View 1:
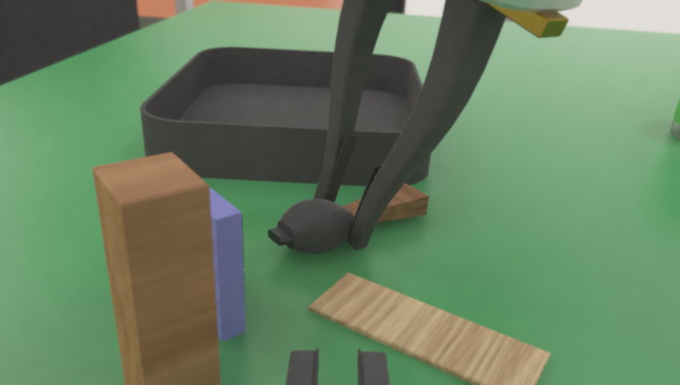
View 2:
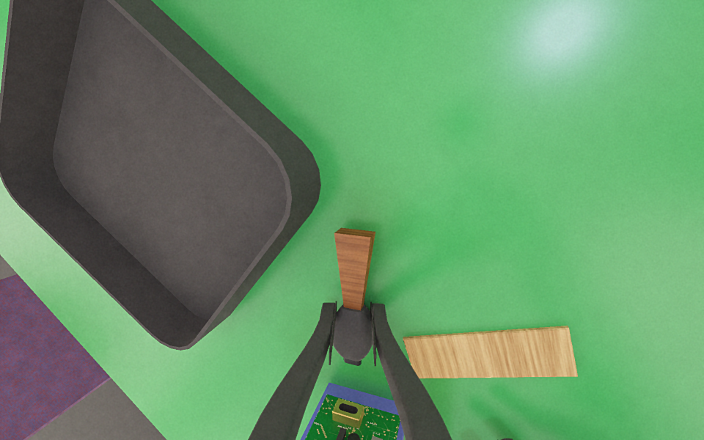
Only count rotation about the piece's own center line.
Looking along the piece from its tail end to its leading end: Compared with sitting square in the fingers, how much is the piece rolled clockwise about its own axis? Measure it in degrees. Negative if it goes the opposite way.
18

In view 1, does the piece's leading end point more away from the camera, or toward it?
toward

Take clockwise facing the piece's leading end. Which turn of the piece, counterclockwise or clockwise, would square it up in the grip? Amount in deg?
18° clockwise

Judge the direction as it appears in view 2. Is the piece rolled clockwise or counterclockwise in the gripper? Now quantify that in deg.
18° clockwise
